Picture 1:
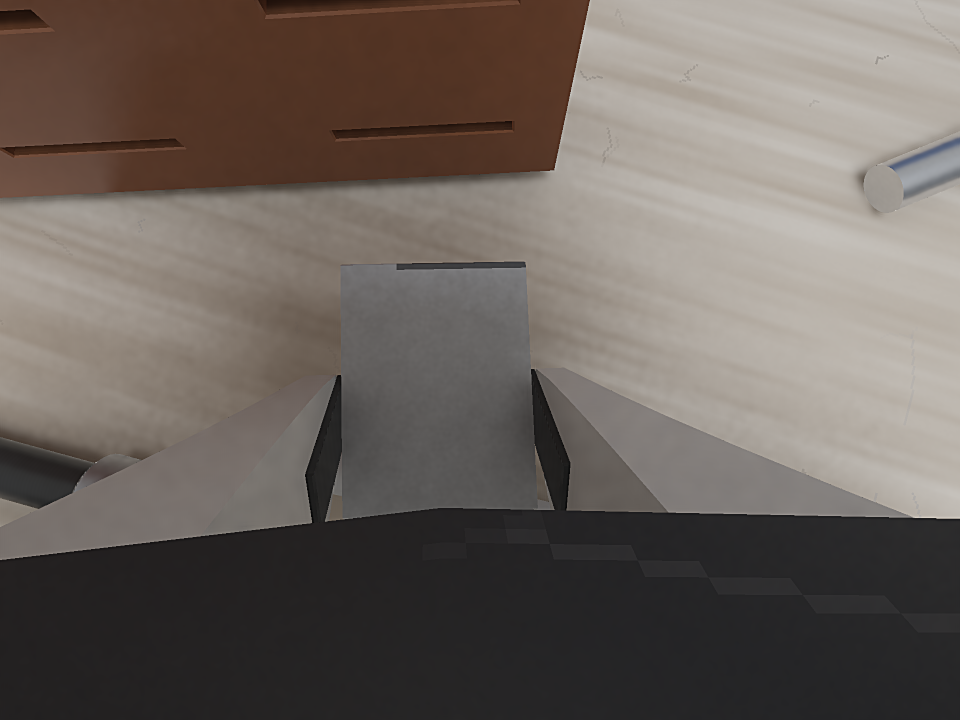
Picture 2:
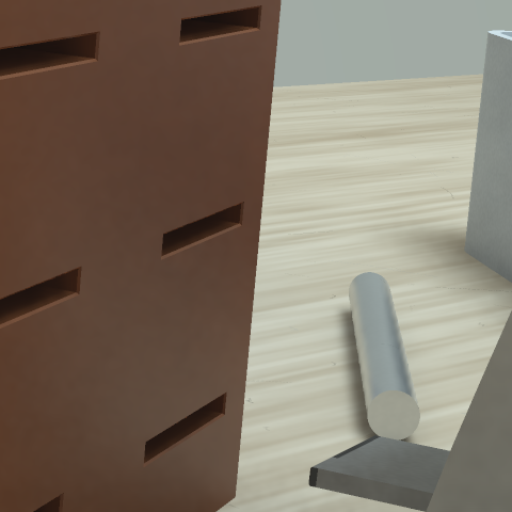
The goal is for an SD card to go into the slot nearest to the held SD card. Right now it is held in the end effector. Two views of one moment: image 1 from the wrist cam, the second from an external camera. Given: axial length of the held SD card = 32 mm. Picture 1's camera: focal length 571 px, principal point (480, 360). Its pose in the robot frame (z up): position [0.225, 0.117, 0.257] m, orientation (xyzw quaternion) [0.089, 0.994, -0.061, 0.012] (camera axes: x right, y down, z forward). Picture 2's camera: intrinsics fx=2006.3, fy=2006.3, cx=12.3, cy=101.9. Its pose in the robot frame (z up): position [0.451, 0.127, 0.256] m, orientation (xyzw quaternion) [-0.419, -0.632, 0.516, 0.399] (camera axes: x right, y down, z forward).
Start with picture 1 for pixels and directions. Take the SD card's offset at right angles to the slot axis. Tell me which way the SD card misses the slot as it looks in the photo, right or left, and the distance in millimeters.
Right, 1.1 millimeters
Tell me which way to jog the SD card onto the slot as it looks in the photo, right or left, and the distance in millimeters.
Left, 1.1 millimeters
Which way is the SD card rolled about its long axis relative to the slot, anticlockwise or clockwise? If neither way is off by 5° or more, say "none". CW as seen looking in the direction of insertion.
Clockwise
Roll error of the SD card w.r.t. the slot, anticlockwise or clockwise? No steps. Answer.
Clockwise
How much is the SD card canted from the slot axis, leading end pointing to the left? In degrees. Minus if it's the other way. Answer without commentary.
0
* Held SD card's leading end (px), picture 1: (434, 264)
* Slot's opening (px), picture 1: (422, 131)
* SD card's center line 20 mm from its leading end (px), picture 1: (438, 417)
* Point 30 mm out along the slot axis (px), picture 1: (428, 350)
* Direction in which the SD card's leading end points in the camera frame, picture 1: [-0.04, -0.99, 0.12]
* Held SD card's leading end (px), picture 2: (342, 459)
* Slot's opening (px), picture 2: (187, 427)
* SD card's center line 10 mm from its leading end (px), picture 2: (428, 477)
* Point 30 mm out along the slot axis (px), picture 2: (436, 483)
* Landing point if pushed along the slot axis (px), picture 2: (190, 425)
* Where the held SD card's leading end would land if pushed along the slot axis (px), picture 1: (430, 130)
